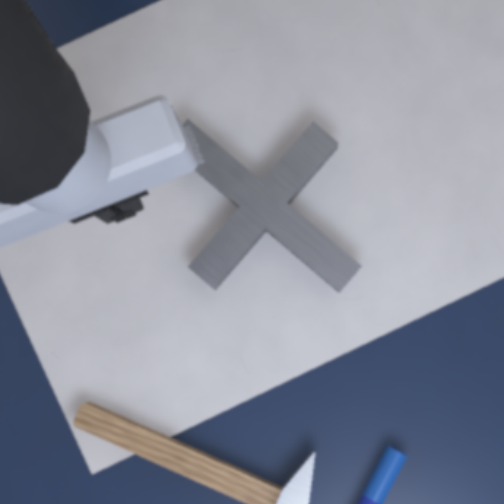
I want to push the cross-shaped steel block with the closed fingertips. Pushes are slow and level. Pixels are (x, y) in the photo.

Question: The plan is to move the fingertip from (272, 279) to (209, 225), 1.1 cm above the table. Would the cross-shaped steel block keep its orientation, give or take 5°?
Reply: No.
